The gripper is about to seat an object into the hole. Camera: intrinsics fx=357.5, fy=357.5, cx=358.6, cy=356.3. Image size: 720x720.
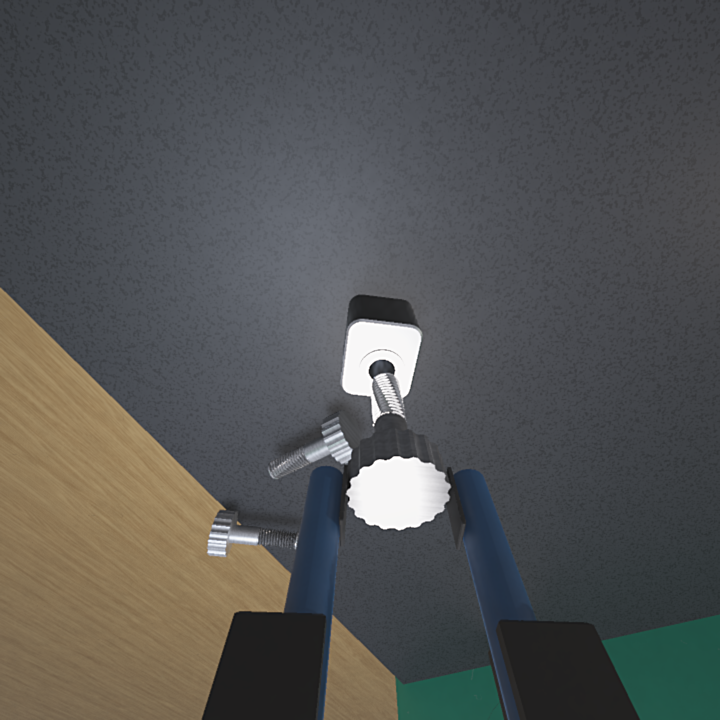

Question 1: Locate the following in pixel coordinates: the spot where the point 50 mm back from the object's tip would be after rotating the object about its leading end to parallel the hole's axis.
x=392, y=446
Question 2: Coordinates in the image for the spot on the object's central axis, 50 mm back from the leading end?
x=392, y=446
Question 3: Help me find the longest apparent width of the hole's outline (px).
28 px
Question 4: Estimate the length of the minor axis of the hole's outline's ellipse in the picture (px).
24 px
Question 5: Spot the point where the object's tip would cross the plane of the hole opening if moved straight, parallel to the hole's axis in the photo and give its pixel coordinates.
x=383, y=367
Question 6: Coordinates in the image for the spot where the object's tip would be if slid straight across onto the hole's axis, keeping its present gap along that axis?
x=383, y=387
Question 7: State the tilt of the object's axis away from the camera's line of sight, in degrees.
33 degrees
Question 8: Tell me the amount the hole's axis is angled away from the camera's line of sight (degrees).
31 degrees
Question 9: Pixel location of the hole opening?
x=381, y=371
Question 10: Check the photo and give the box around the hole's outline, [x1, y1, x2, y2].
[367, 358, 395, 382]
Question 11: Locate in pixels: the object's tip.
x=385, y=384
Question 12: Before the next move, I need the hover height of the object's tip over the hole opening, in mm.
18.1 mm
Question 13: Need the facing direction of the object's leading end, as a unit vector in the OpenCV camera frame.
[0.00, -0.47, 0.88]
